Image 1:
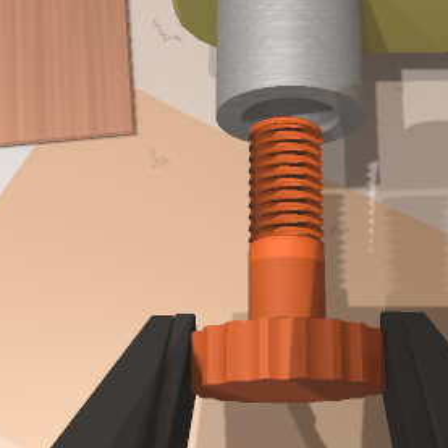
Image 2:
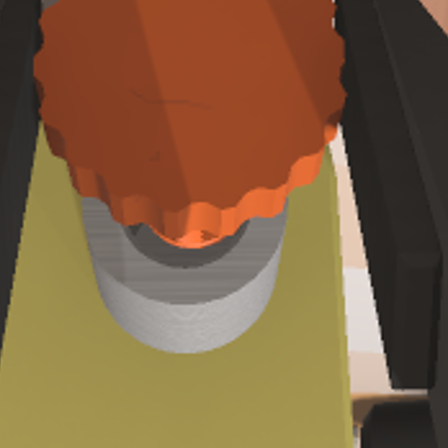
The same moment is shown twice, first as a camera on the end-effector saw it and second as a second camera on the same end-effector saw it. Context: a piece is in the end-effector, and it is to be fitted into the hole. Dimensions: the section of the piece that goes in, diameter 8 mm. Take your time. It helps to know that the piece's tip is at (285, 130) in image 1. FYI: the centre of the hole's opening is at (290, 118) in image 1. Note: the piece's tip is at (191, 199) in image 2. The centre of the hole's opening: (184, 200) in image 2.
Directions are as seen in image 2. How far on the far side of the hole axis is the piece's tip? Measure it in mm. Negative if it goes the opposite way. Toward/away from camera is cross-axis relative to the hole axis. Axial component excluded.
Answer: -0.4

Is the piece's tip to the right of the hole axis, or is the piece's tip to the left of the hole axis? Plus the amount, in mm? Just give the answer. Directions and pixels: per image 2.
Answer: Right, 0.5 mm
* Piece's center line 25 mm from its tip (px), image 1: (287, 364)
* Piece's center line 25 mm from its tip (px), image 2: (190, 74)
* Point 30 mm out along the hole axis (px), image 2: (182, 47)
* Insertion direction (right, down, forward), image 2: [-0.01, 0.52, 0.86]
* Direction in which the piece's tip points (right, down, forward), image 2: [0.00, 0.52, 0.86]
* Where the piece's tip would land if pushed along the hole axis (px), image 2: (191, 205)
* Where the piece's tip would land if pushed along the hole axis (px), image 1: (285, 117)

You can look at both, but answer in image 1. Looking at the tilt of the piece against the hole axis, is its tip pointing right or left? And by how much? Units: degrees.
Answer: 0°
